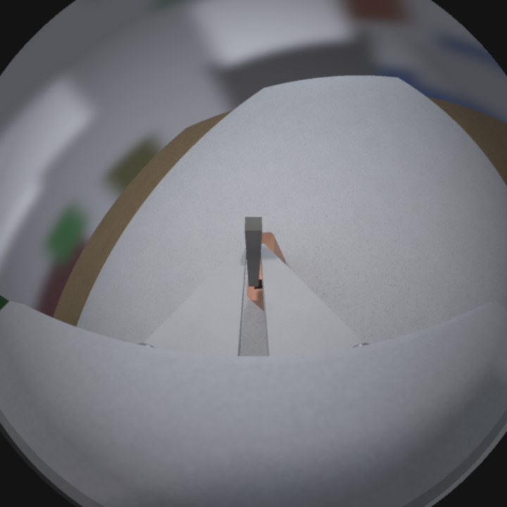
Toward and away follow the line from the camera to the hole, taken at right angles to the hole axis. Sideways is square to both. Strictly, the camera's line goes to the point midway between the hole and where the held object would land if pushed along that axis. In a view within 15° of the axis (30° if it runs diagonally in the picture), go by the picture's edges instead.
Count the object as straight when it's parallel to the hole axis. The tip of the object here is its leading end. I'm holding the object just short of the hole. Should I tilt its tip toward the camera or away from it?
Toward the camera.

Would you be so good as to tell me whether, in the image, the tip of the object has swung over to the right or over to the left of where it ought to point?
It has swung 14° over to the left.

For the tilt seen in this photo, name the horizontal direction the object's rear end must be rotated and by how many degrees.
Left, 14°

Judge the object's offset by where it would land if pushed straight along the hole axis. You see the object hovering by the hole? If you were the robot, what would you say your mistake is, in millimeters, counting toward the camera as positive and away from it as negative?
+3.8 mm

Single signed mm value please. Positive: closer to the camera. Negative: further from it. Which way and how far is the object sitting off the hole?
3.8

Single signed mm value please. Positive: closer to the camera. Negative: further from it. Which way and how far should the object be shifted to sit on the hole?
-3.8
